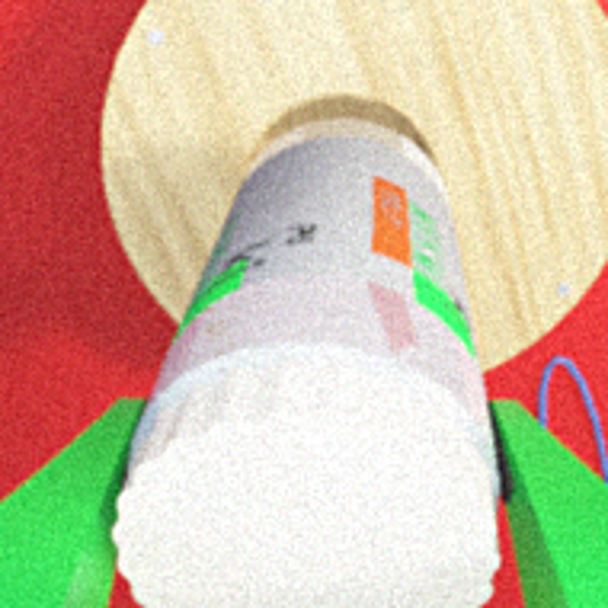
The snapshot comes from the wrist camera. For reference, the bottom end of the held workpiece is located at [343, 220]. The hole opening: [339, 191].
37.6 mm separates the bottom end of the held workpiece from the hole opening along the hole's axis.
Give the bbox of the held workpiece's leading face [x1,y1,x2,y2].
[244, 124, 442, 307]
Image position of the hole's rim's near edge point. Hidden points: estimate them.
[333, 99]
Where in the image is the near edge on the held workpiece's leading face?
[337, 124]
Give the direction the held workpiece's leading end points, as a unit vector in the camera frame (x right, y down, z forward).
[0.08, -0.46, 0.88]
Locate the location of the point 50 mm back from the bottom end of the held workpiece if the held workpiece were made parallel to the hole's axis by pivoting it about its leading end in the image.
[348, 311]
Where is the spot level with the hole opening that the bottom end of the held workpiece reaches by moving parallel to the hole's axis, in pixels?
[340, 173]
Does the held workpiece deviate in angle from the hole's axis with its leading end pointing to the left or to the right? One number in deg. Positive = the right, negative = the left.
4
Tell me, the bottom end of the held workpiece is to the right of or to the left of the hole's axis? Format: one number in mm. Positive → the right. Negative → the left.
0.4
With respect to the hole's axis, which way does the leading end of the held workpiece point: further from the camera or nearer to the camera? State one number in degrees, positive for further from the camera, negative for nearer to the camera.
0
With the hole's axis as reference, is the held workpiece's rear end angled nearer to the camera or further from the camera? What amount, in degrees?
0°
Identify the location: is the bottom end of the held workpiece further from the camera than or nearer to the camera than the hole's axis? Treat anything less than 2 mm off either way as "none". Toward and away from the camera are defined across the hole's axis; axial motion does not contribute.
nearer
